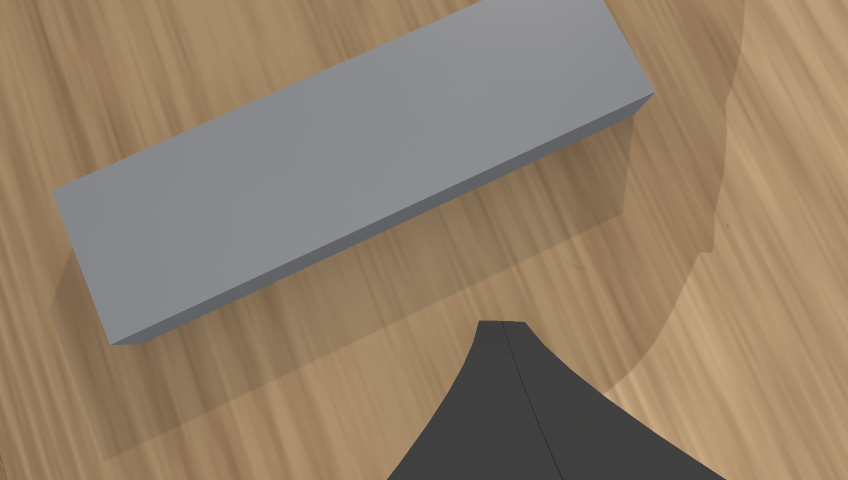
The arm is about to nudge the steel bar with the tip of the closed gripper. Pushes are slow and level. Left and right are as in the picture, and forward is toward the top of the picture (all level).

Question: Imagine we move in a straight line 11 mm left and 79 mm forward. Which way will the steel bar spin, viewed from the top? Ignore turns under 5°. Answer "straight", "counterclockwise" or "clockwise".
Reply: counterclockwise

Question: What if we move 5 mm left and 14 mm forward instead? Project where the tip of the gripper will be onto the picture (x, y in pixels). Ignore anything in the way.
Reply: [479, 271]
